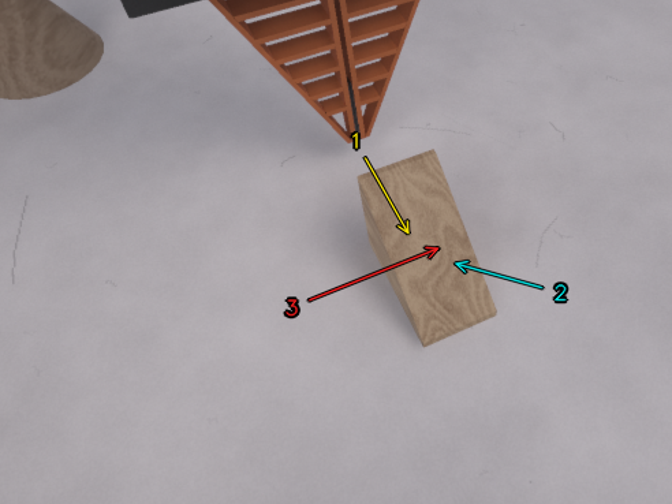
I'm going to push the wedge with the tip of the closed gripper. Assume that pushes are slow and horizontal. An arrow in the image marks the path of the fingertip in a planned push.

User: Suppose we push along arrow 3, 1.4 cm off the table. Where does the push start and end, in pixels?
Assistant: From [309, 300] to [437, 248]

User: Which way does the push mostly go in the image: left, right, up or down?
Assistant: right

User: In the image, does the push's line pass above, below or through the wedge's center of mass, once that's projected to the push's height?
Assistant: Below it

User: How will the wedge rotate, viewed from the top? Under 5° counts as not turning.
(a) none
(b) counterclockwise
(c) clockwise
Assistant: b
